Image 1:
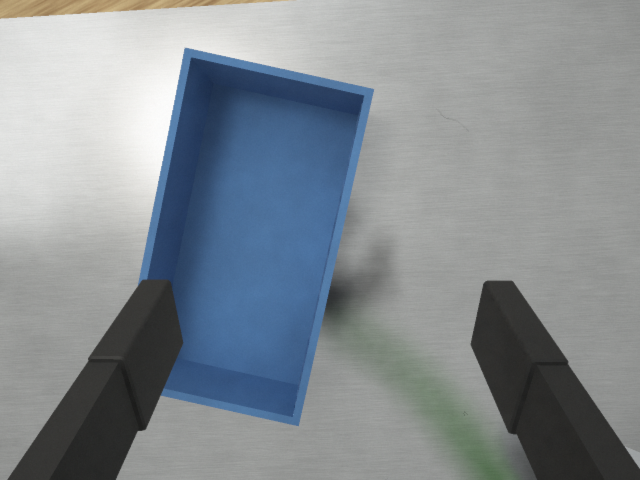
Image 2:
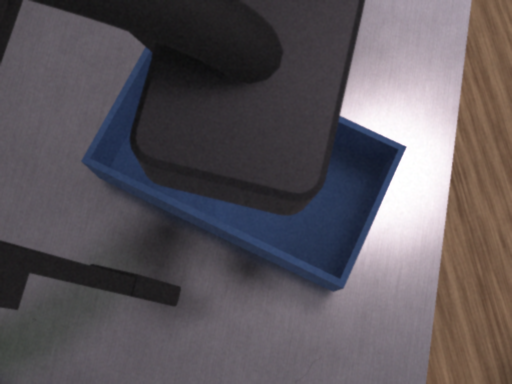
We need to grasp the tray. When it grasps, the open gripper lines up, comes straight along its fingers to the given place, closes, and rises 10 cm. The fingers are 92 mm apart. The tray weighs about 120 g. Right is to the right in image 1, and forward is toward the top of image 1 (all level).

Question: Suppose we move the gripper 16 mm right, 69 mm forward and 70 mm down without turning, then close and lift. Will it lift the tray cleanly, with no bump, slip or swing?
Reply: No.
